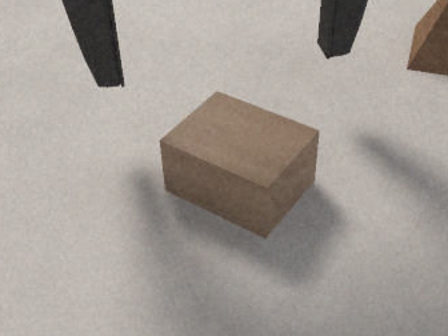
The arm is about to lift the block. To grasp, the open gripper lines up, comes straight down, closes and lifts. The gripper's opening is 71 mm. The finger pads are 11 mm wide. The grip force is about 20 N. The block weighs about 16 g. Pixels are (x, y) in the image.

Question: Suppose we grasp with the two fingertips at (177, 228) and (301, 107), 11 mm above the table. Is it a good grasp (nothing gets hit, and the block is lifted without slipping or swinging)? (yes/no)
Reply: yes
